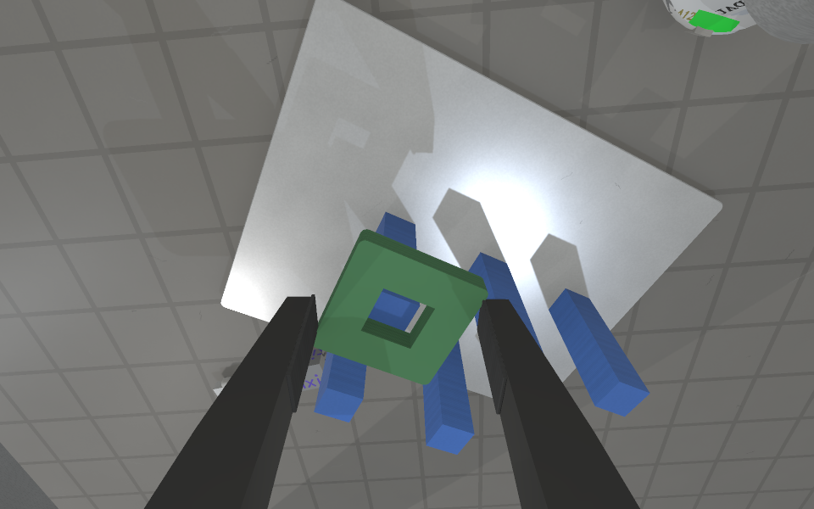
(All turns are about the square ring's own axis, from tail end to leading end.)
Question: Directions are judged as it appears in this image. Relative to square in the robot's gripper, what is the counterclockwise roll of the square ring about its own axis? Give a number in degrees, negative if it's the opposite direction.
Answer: -24
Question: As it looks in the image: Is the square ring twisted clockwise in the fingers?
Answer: Yes
